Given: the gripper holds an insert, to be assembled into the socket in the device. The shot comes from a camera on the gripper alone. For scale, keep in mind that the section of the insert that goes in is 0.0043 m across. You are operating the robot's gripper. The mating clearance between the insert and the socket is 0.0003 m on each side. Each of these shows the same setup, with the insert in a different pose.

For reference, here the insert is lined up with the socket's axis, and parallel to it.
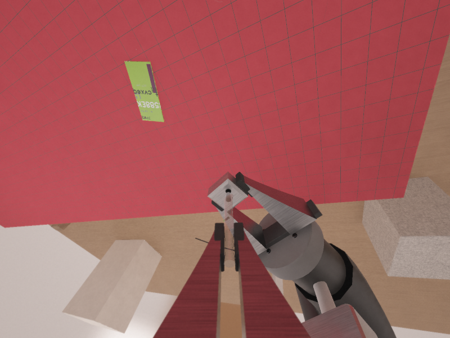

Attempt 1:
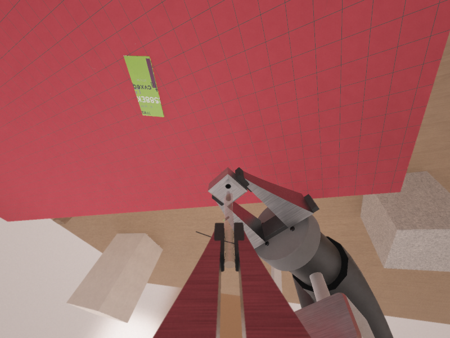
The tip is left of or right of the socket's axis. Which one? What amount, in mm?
0.0 mm

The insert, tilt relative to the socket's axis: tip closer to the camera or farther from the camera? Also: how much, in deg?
0°
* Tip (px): (228, 192)

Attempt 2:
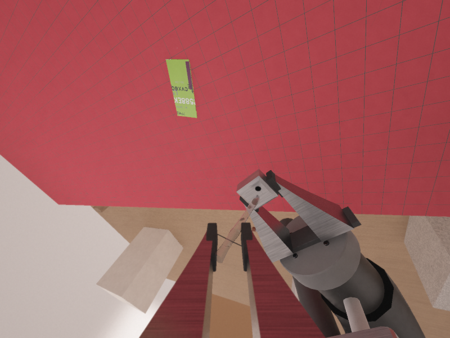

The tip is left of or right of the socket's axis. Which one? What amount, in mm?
0.3 mm left
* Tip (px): (257, 197)

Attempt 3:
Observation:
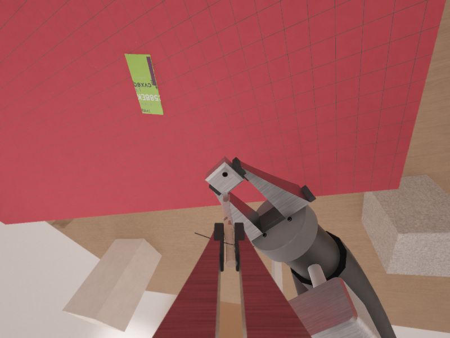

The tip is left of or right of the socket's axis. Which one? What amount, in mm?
0.2 mm right

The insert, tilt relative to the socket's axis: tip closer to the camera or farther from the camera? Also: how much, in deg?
0°
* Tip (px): (225, 194)

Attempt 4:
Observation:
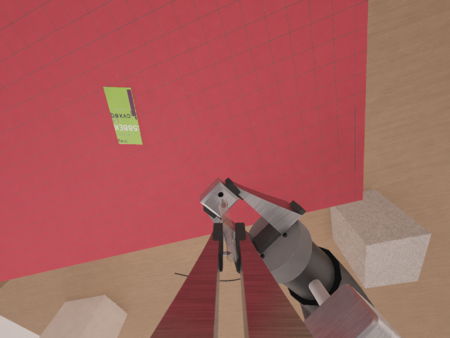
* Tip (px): (222, 201)

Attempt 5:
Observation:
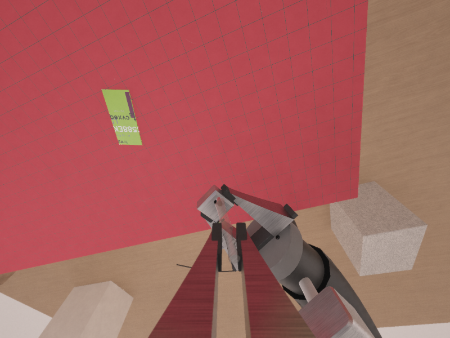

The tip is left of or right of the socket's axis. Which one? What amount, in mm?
2.6 mm right

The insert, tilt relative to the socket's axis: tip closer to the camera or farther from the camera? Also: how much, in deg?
0°
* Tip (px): (218, 199)
